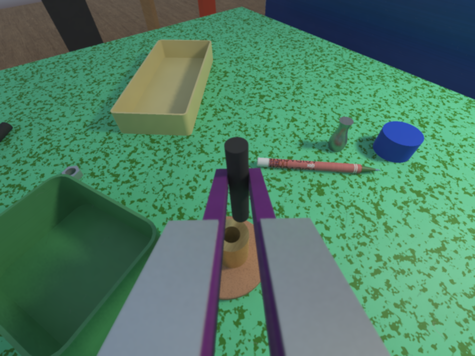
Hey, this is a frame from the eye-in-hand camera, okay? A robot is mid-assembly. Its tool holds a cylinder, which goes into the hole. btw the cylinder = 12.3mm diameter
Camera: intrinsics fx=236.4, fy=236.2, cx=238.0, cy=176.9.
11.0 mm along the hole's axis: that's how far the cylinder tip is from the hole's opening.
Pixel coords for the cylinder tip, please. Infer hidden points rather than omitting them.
(240, 214)
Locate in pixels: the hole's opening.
(231, 234)
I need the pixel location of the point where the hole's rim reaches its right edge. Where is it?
(240, 234)
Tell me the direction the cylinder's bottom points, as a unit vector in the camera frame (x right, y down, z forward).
[0.04, 0.65, 0.76]
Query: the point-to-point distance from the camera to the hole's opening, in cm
17.7 cm
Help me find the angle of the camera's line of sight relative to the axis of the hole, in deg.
25°
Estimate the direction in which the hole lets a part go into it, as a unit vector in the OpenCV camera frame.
[0.01, 0.63, 0.78]
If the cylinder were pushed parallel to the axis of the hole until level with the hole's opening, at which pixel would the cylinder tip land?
(240, 222)
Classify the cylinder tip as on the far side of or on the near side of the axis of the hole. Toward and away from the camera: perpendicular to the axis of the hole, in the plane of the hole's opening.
far side
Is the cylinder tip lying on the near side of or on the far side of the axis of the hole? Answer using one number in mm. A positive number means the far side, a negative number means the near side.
9.6
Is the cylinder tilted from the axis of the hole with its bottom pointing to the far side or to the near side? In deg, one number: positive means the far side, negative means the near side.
-1
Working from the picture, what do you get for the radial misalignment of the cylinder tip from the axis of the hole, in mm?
12.0 mm
